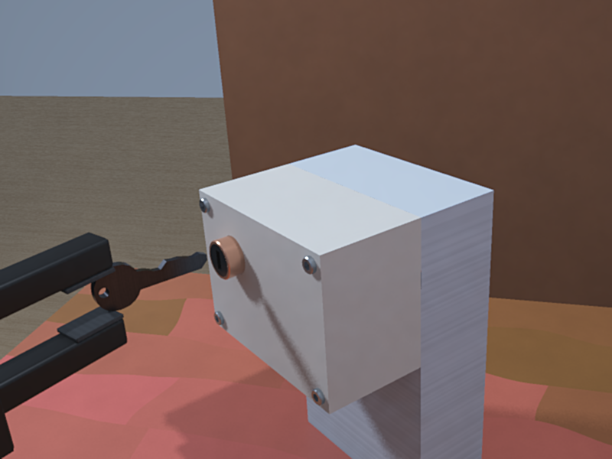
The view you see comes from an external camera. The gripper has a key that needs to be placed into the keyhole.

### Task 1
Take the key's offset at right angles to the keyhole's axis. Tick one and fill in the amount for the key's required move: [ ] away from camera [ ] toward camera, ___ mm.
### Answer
Away from camera, 2 mm

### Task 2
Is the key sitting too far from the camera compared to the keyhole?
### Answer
No

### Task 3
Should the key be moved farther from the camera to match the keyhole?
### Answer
Yes

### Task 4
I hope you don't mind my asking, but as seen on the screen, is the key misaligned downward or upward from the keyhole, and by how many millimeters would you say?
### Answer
Upward, 3 mm
